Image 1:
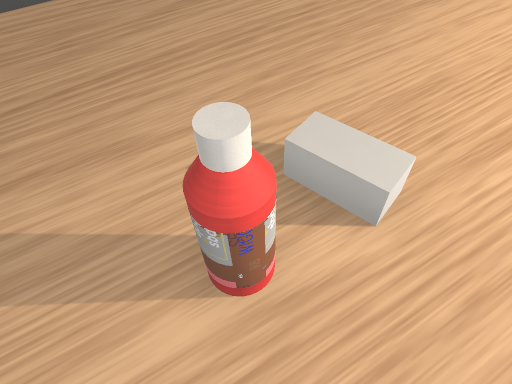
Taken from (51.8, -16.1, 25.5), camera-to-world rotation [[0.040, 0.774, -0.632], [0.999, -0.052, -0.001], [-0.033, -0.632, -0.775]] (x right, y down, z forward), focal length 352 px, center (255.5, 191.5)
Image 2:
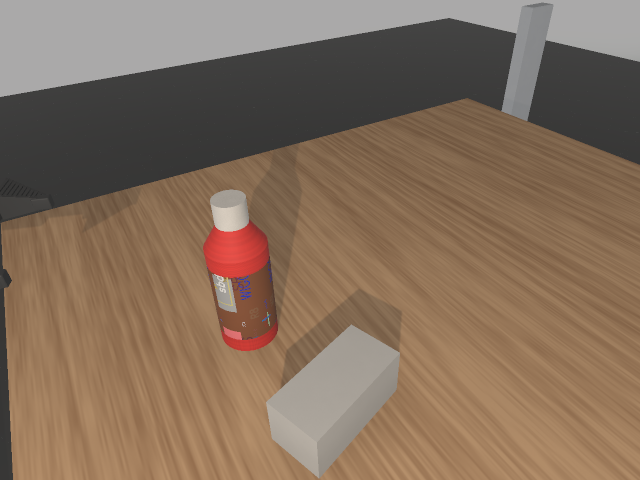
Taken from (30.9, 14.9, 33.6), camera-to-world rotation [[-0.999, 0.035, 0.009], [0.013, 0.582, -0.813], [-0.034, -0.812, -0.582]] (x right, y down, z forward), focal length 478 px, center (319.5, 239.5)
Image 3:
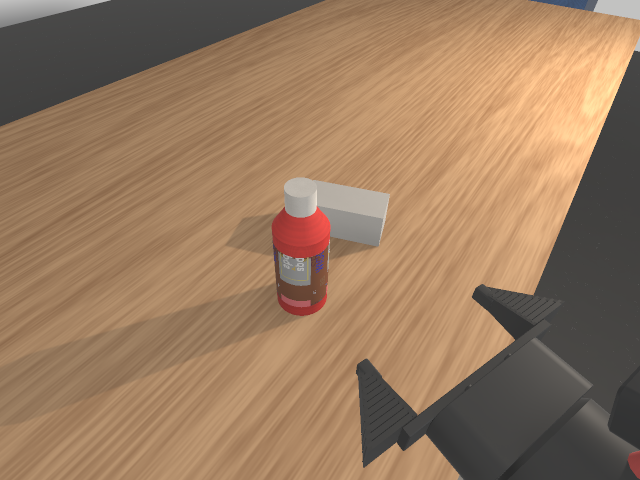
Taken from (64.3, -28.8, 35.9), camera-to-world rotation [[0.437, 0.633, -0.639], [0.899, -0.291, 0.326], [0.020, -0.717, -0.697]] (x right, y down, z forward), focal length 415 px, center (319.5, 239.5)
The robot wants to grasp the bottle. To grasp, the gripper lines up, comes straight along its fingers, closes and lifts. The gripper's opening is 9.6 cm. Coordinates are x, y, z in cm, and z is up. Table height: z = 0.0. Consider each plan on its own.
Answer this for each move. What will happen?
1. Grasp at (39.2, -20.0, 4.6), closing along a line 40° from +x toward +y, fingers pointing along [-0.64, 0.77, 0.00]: A finger catches its edge, and pushes it aside.
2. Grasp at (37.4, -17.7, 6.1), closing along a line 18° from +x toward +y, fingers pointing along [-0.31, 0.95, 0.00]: It's held firmly, and lifts cleanly.
